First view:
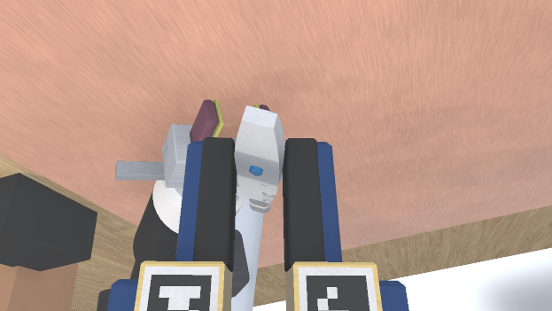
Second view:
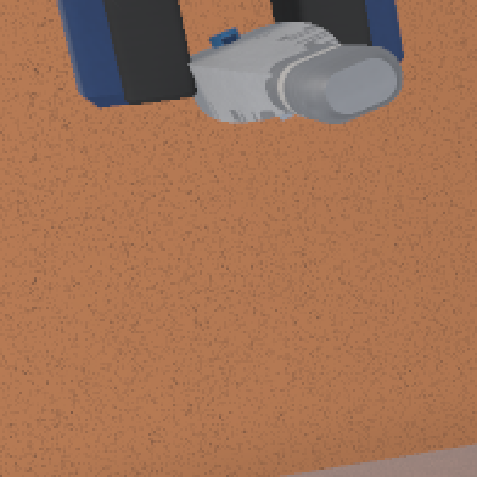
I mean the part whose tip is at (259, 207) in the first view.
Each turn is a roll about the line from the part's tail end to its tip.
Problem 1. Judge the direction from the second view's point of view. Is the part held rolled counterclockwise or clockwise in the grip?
Counterclockwise
